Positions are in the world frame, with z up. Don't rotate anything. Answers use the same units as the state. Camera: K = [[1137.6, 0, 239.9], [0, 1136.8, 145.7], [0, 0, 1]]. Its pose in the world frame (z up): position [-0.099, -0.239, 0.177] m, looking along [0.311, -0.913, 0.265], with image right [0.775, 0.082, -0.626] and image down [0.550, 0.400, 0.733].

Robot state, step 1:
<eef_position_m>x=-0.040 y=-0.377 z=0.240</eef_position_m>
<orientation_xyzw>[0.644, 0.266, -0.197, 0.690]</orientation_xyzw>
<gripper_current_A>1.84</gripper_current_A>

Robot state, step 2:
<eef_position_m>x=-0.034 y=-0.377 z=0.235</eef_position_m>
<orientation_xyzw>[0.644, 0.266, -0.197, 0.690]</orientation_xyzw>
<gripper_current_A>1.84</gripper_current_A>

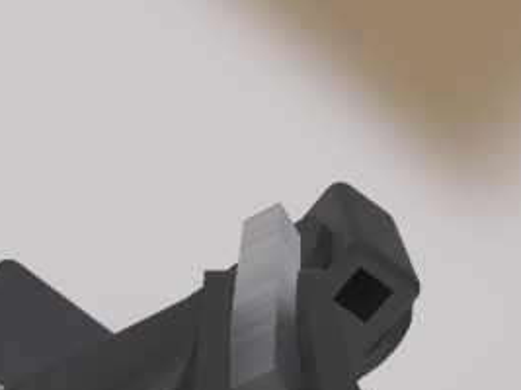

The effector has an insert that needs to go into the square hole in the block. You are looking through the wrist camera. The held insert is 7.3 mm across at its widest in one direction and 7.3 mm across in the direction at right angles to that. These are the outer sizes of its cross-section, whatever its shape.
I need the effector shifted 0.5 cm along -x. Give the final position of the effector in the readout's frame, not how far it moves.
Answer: x=-0.039 y=-0.377 z=0.235
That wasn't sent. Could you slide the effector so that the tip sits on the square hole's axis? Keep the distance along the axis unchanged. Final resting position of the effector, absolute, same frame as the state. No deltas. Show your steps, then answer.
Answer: Now at x=-0.034 y=-0.377 z=0.235
Move by x=0.022 y=0.002 z=0.001
x: -0.034 + 0.022 = -0.012
y: -0.377 + 0.002 = -0.375
z: 0.235 + 0.001 = 0.236
So: x=-0.012 y=-0.375 z=0.236
